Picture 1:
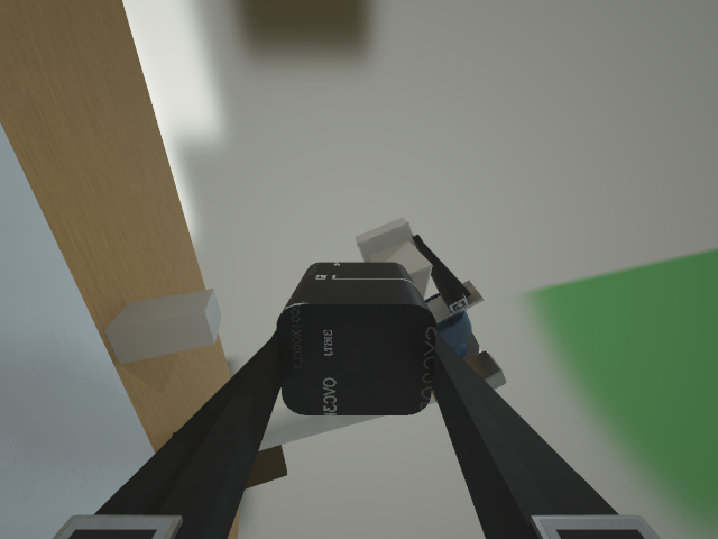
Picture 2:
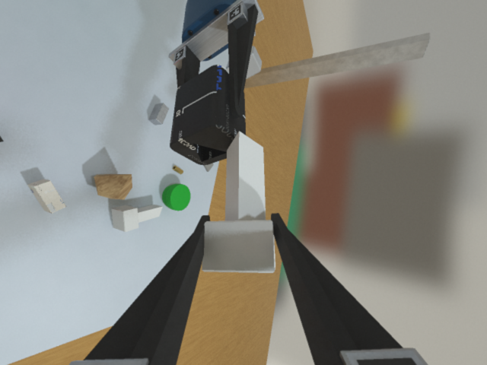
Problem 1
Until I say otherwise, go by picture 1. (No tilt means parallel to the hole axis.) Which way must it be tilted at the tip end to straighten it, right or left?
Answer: left
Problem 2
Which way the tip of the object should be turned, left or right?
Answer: It should be turned to the left.
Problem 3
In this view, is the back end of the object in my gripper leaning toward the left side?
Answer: Yes
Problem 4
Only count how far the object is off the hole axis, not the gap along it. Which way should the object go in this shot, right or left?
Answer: It should go left.
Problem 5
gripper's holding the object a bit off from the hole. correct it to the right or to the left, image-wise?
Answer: to the left
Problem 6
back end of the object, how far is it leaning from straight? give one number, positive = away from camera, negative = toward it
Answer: -2.8°
